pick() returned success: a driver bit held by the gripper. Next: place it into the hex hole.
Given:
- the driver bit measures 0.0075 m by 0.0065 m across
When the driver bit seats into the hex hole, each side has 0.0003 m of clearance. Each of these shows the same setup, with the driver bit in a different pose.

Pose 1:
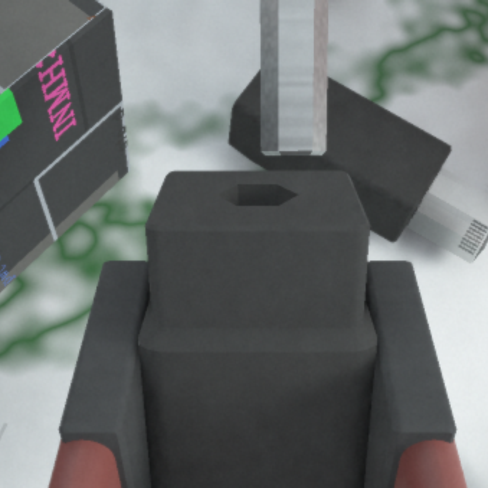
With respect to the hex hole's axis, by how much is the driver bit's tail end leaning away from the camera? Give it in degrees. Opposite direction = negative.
+14.2
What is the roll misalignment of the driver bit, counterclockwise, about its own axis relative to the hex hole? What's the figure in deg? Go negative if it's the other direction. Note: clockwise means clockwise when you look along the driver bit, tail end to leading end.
+1.3
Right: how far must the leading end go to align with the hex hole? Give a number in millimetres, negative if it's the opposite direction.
-3.8
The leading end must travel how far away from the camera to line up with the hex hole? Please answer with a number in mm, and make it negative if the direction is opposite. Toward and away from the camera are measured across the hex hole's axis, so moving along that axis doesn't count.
-12.7
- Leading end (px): (293, 155)
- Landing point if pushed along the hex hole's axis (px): (293, 162)
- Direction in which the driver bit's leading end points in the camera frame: [0.01, 0.97, 0.25]

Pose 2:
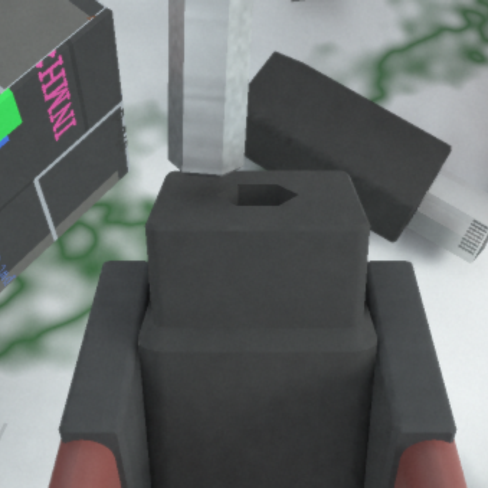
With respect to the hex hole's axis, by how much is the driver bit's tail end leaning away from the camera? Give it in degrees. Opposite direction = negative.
-3.6
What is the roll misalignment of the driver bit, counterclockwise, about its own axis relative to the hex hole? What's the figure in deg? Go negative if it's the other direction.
-2.4
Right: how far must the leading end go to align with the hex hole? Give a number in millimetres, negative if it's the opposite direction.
+5.1
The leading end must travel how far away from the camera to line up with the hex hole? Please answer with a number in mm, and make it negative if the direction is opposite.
-0.7
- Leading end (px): (205, 167)
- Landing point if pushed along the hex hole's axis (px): (206, 193)
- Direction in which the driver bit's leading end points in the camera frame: [-0.07, 0.85, 0.53]

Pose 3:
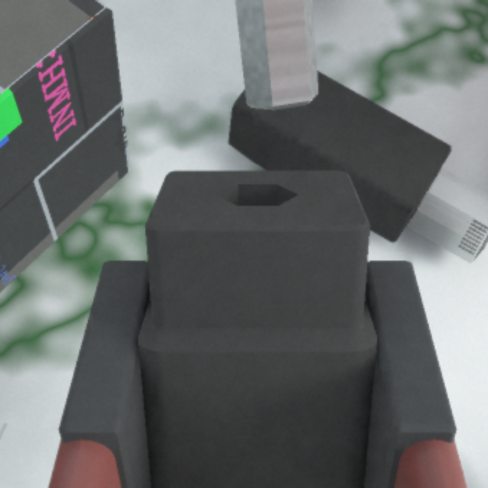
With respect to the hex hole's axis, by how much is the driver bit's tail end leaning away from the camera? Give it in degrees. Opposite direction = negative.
-0.2
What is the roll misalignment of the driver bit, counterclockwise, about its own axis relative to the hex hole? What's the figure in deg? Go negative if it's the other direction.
+13.3
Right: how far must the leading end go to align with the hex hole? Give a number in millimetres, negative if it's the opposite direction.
-2.5
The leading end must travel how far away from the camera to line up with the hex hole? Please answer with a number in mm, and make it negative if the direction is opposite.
-4.8
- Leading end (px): (283, 103)
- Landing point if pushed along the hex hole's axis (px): (281, 181)
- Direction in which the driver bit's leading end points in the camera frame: [0.11, 0.87, 0.48]

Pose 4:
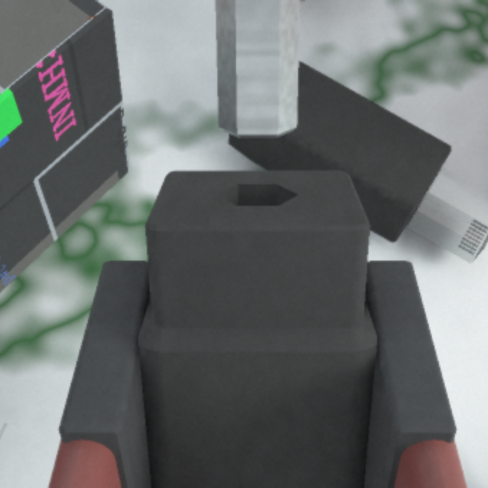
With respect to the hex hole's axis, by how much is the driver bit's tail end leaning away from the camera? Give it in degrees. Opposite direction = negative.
0.0
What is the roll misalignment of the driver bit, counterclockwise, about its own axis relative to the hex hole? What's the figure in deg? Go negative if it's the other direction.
0.0
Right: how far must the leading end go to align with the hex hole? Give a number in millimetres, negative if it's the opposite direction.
0.0
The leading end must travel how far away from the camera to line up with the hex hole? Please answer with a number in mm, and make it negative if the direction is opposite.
0.0
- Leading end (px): (257, 131)
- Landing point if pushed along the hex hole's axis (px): (257, 194)
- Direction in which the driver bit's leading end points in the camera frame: [0.00, 0.88, 0.48]
